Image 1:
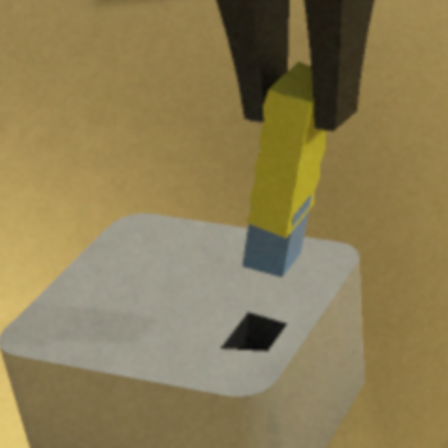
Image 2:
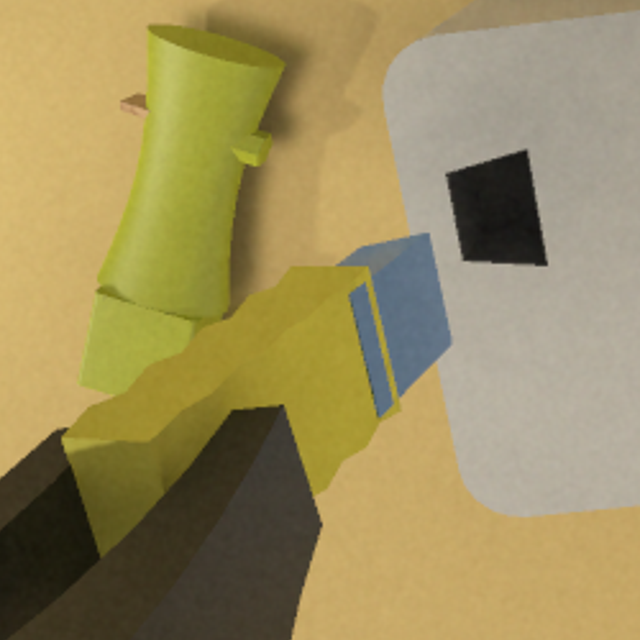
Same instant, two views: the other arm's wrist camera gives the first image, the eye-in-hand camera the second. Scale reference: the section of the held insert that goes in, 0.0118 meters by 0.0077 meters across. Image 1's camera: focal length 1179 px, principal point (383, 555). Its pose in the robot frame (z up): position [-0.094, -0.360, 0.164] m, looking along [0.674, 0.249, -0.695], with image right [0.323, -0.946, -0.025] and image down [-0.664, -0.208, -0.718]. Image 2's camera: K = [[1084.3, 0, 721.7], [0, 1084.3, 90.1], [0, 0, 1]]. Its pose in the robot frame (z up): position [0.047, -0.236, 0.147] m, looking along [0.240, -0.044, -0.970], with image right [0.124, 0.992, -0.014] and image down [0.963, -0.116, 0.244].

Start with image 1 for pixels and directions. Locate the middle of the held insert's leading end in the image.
(272, 259)

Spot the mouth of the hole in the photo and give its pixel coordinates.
(255, 333)

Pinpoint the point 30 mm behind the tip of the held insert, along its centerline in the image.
(298, 112)

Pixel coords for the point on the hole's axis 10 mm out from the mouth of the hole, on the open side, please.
(250, 289)

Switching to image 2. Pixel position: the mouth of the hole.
(496, 213)

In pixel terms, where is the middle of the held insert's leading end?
(407, 286)

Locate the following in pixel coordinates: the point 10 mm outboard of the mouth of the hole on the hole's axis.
(475, 247)

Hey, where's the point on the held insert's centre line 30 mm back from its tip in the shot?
(188, 475)

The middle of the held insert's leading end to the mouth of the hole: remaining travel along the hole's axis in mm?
17.1 mm

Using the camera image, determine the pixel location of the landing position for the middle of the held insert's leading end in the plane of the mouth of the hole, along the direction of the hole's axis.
(452, 223)

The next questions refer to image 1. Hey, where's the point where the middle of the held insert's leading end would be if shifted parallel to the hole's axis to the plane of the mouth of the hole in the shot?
(280, 336)

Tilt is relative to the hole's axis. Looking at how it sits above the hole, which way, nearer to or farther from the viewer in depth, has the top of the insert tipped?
Toward the viewer

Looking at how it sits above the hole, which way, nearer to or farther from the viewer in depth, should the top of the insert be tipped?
Away from the viewer

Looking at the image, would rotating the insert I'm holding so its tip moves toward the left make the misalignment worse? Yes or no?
Yes

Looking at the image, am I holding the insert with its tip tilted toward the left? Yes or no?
Yes

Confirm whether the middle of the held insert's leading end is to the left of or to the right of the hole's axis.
right

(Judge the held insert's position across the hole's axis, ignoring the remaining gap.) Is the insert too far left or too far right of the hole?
right

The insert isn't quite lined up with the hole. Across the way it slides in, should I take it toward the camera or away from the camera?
away
